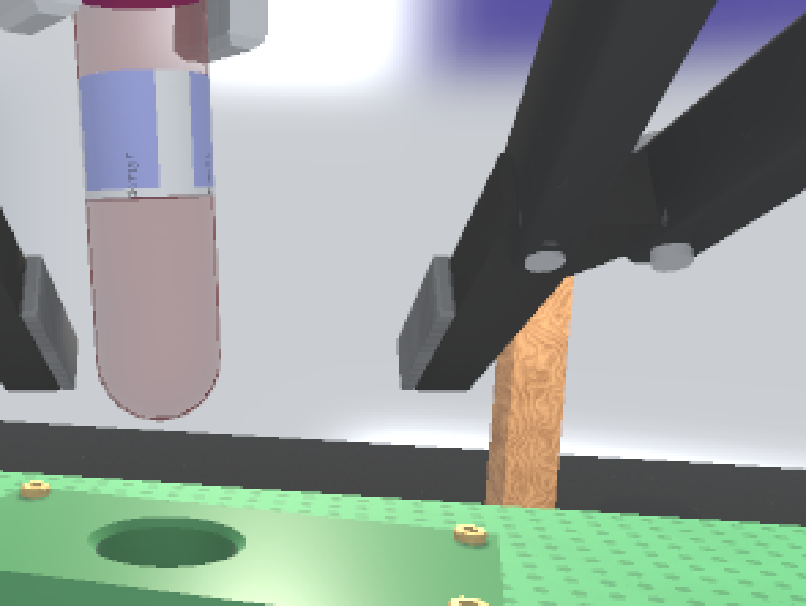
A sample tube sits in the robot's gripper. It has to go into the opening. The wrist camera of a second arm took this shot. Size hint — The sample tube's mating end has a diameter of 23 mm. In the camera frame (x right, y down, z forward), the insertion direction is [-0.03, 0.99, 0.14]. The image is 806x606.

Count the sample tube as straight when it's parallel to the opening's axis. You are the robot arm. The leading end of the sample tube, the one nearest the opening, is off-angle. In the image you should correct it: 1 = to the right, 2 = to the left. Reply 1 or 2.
2
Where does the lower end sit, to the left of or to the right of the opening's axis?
left
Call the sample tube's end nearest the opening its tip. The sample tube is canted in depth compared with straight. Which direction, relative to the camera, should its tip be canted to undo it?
Toward the camera
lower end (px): (162, 418)
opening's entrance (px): (167, 539)
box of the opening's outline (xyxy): [95, 519, 237, 564]
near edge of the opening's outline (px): (167, 564)
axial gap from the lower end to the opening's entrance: 23.6 mm
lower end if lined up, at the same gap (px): (169, 418)
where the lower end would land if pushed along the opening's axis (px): (159, 539)
